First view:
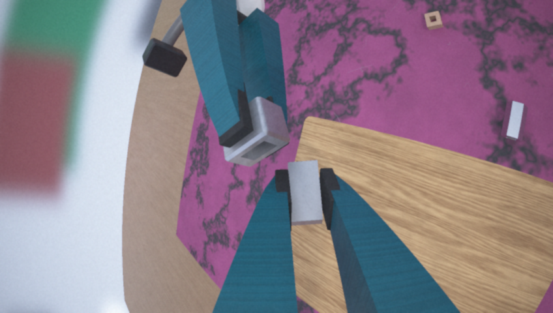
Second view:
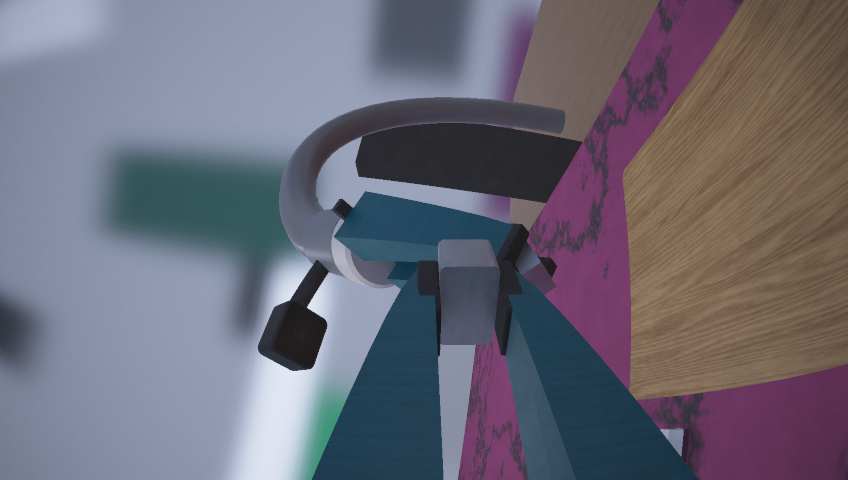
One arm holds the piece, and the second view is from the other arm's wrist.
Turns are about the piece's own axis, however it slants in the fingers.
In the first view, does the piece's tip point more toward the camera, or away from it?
Away

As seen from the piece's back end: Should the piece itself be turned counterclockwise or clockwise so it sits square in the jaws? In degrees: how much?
Clockwise, 6 degrees
